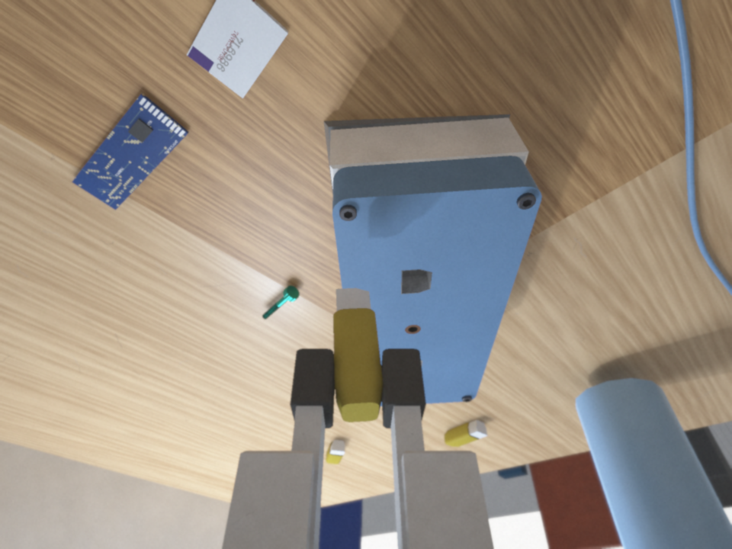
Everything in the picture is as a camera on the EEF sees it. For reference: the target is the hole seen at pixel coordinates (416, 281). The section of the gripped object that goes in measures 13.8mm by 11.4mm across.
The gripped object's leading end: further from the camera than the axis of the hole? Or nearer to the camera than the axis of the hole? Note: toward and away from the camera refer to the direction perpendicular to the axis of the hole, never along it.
Nearer
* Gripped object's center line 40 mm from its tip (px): (360, 407)
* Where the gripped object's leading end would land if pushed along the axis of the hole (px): (351, 261)
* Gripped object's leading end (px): (352, 300)
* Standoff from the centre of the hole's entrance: 19.7 mm
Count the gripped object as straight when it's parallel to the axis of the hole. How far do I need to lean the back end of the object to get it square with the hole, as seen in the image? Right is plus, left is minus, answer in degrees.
-2°
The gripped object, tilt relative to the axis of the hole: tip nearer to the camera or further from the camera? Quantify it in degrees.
0 deg
